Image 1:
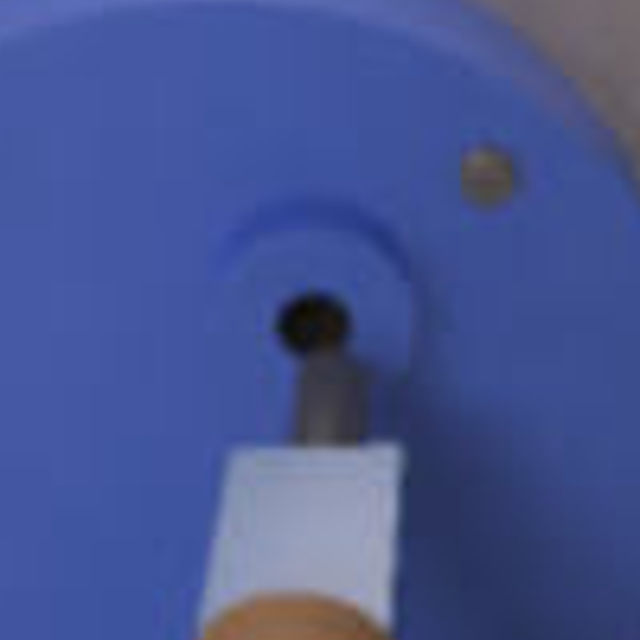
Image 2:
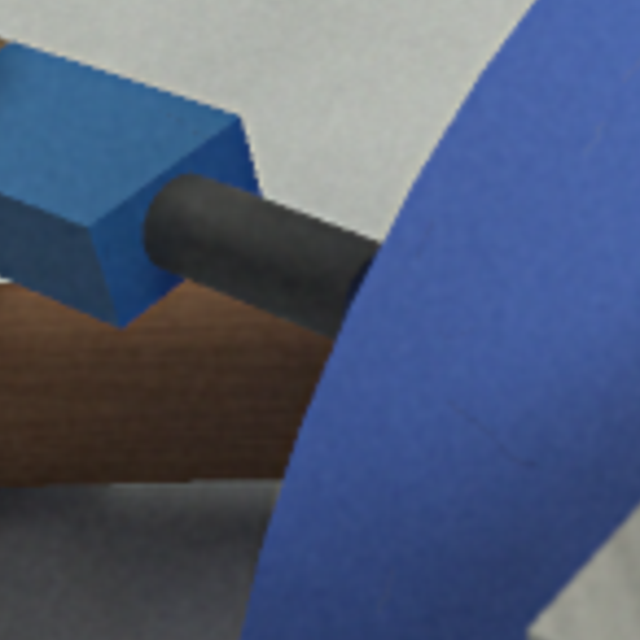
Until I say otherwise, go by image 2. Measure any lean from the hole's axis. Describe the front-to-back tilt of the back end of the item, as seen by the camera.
Leaning away from the camera
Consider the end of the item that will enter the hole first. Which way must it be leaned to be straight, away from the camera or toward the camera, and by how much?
Away from the camera, 7°
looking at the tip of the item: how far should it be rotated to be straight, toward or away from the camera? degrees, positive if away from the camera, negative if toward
+7°
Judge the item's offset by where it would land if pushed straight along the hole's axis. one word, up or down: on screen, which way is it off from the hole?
down
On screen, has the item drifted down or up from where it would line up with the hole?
Down
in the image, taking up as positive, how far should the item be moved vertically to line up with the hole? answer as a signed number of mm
+2.2 mm
